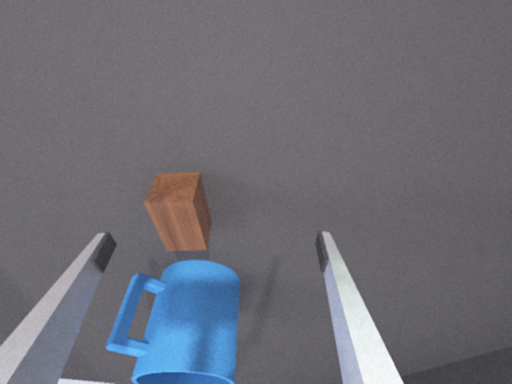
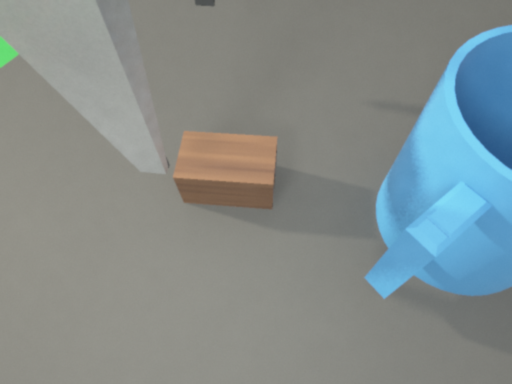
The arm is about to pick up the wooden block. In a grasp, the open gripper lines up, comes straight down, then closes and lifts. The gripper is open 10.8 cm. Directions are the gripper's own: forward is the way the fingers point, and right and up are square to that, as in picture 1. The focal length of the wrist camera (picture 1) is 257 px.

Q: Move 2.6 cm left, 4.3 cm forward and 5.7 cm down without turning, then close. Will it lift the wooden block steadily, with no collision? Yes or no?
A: No

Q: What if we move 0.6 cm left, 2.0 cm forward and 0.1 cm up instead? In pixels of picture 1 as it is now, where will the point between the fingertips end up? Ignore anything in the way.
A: [208, 207]

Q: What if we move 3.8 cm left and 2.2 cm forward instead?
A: [155, 207]

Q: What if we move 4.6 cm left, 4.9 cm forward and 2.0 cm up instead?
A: [146, 153]

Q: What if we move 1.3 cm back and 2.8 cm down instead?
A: [217, 285]
